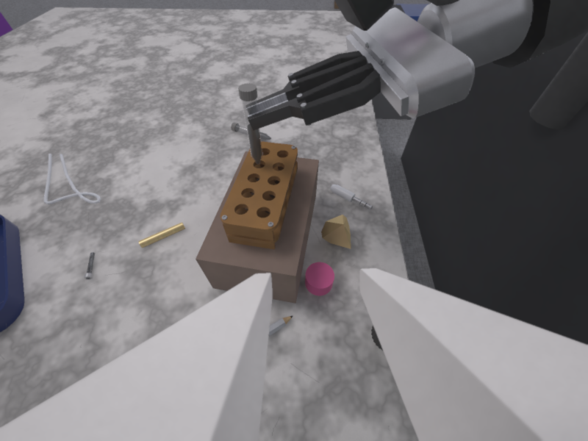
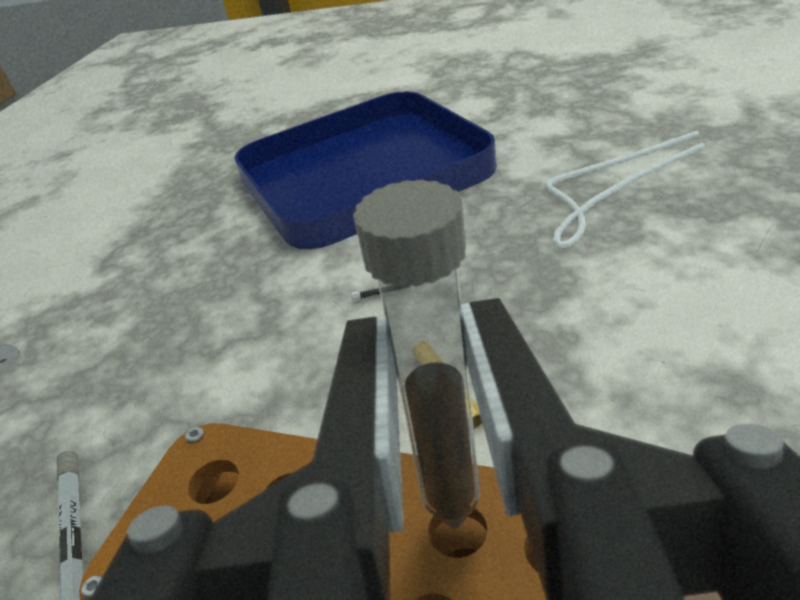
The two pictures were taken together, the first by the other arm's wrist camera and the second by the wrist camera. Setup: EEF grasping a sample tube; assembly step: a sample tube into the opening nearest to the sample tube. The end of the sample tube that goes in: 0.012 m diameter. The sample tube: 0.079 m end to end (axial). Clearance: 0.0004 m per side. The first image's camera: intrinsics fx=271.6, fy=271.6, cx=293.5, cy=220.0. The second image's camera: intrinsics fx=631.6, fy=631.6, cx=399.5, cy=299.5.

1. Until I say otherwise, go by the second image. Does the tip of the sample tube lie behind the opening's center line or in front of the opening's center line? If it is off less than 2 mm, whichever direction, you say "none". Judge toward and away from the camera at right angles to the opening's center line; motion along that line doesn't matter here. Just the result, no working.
none
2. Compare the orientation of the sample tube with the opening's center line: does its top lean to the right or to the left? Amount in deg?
1° right
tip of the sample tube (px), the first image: (258,163)
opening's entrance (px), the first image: (259,164)
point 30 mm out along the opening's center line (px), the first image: (255,140)
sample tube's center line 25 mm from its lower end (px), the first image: (255,143)
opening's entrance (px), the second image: (457,529)
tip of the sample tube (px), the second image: (454,522)
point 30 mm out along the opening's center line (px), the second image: (440,442)
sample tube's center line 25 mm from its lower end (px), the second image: (443,450)
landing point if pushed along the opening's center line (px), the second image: (455,525)
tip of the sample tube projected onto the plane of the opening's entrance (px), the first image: (258,164)
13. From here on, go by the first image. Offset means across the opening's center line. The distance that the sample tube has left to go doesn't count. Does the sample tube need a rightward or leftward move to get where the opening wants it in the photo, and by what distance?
Rightward, 1 mm
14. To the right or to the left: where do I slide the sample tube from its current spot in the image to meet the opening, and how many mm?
To the right, 1 mm
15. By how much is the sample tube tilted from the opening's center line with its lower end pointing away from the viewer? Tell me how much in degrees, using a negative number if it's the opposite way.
-1
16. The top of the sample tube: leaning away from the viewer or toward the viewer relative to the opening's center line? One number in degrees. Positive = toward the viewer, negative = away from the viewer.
-1
